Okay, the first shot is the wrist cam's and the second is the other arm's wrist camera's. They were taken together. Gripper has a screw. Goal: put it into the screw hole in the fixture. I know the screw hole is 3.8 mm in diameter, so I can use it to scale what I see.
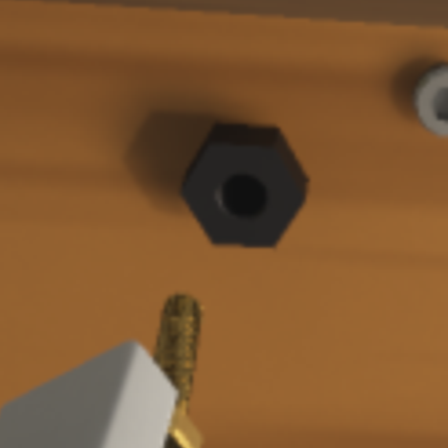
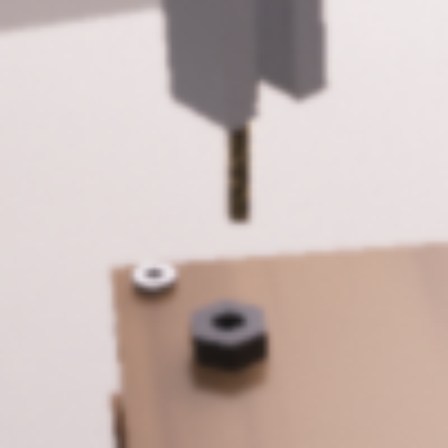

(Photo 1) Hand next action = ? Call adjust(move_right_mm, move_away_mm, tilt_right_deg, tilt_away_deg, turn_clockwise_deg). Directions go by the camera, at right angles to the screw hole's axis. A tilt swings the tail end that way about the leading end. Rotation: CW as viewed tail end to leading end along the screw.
adjust(2.5, -2.3, -2, -2, 0)

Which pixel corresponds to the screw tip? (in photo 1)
(183, 309)

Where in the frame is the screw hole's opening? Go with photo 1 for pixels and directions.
(242, 197)

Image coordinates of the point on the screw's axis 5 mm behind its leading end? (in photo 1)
(176, 346)

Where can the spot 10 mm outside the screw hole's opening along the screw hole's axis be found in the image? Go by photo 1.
(230, 254)

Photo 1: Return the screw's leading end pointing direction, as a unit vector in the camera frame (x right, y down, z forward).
[-0.03, -0.66, 0.75]

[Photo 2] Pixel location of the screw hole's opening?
(228, 321)

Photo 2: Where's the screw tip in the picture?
(239, 219)

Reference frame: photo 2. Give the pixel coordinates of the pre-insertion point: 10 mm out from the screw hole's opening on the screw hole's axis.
(224, 250)

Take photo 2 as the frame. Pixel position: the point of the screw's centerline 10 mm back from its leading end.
(239, 141)

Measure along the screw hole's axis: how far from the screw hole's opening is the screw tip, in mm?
15.8 mm

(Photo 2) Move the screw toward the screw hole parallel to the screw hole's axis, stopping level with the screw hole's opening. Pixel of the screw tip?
(244, 333)

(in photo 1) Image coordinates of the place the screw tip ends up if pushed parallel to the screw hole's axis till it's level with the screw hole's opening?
(207, 213)

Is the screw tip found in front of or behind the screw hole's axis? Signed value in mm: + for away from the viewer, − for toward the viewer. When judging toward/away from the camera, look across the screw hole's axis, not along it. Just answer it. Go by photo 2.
-2.8

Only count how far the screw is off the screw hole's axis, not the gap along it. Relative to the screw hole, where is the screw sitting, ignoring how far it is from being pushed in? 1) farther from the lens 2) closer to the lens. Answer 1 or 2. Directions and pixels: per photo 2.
2
